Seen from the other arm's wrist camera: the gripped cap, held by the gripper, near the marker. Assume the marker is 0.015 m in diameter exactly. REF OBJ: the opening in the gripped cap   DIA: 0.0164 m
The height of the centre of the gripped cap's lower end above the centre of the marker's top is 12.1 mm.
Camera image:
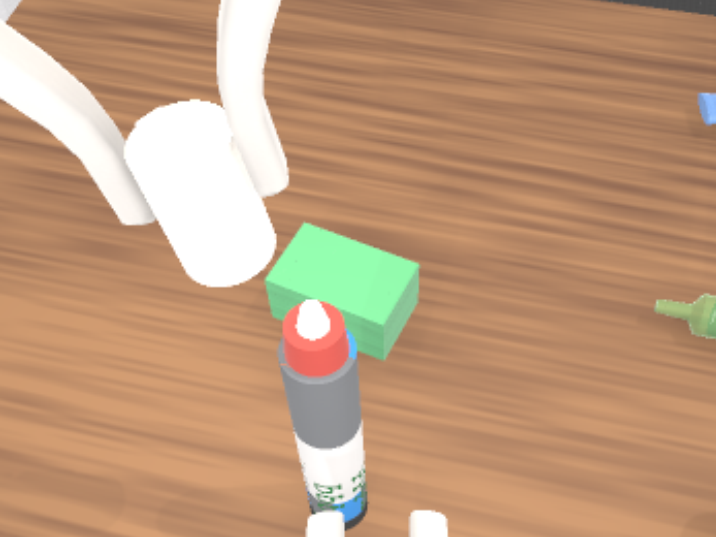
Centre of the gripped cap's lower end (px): (229, 249)
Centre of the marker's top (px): (311, 308)
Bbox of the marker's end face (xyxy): [300, 299, 321, 316]
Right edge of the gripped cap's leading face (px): (275, 236)
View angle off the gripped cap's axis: 46 degrees
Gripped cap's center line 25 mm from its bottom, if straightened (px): (205, 154)
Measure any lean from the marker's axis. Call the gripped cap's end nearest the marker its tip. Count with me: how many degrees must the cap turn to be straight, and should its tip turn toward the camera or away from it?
3 degrees, away from the camera.
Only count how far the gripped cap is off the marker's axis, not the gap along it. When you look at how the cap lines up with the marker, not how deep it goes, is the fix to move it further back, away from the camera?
No
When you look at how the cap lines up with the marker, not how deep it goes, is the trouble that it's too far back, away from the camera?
Yes
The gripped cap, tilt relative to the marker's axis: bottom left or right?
Right
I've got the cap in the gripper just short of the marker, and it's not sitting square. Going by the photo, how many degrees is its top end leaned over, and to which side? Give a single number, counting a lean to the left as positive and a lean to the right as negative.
8°
